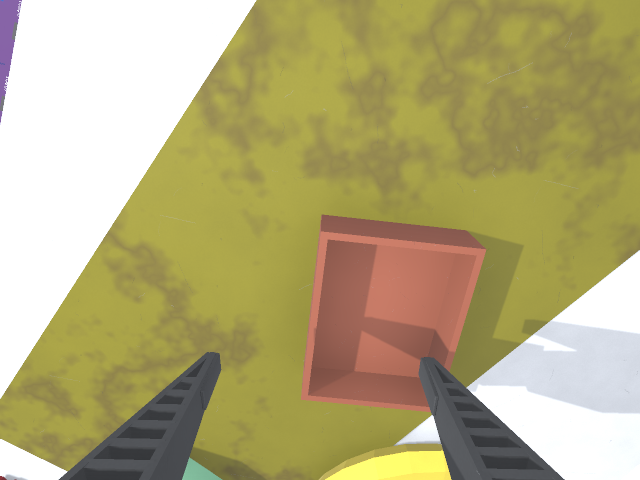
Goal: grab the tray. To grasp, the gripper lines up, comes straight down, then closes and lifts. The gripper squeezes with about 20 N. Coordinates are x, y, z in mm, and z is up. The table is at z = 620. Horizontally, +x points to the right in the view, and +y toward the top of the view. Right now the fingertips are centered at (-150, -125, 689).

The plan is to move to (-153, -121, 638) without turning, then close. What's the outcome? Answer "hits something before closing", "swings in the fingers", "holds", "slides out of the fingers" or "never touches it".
holds

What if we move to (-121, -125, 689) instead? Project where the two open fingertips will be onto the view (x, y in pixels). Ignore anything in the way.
(283, 361) and (482, 366)

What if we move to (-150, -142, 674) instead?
(232, 367) and (408, 371)

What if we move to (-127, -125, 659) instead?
(279, 322) and (449, 326)

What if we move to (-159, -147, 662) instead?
(221, 358) and (386, 362)
